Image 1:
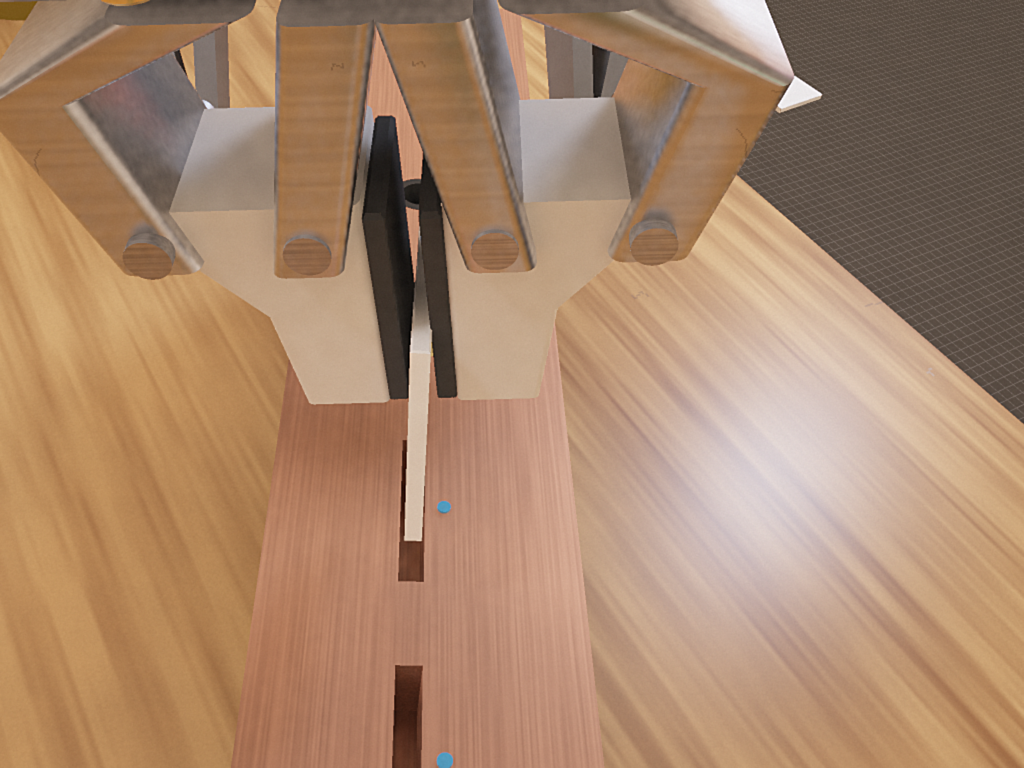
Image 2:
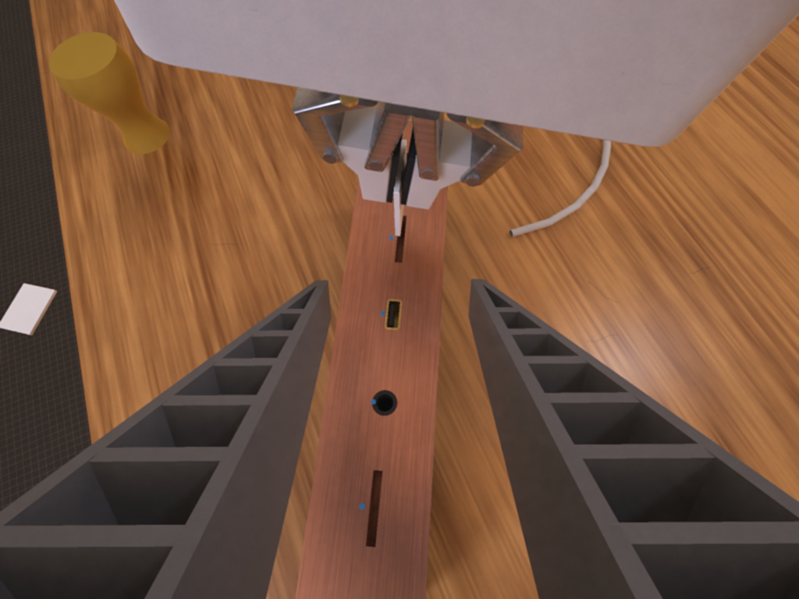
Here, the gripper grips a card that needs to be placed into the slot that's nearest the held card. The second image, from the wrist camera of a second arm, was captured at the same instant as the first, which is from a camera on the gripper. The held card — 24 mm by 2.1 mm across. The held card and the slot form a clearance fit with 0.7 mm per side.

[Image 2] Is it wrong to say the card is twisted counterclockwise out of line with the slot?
Yes

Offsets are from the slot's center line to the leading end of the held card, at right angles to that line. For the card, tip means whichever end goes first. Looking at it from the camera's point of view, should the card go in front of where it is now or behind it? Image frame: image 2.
front

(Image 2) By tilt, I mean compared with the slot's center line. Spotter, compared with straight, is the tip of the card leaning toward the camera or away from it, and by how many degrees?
Away from the camera, 2°

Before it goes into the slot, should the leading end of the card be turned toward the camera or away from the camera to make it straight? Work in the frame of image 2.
toward

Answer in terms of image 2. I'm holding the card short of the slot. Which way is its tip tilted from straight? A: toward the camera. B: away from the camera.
B

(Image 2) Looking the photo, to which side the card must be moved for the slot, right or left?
Left

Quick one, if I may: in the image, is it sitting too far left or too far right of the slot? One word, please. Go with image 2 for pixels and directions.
right
